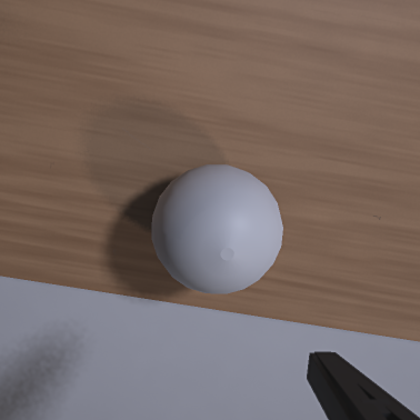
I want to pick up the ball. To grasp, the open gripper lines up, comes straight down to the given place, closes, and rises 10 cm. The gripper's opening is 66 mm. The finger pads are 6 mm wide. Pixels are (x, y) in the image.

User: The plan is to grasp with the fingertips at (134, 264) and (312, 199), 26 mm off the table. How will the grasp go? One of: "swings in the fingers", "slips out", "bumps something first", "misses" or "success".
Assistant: success
